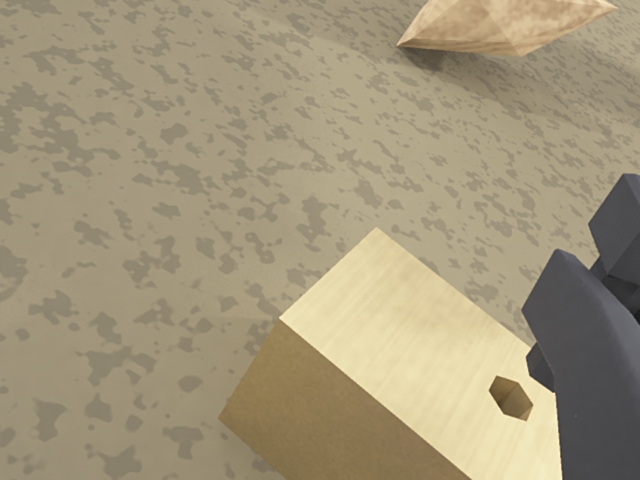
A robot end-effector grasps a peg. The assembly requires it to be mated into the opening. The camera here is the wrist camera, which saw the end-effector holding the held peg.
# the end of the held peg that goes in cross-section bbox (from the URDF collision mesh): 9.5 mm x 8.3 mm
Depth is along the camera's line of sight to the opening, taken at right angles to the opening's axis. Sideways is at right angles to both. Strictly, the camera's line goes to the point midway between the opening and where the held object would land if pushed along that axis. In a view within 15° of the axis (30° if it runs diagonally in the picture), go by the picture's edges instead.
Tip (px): [548, 373]
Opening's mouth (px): [511, 397]
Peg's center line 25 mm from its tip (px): [628, 270]
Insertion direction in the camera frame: [-0.40, 0.67, 0.63]
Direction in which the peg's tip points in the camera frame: [-0.32, 0.76, 0.57]
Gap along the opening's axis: 17.6 mm
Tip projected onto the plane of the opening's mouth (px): [493, 422]
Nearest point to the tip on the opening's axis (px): [565, 349]
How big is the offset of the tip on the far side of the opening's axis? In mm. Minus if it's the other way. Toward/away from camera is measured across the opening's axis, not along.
-9.2
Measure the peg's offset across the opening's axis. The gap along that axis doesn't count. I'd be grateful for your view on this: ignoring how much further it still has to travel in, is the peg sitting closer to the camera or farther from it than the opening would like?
closer
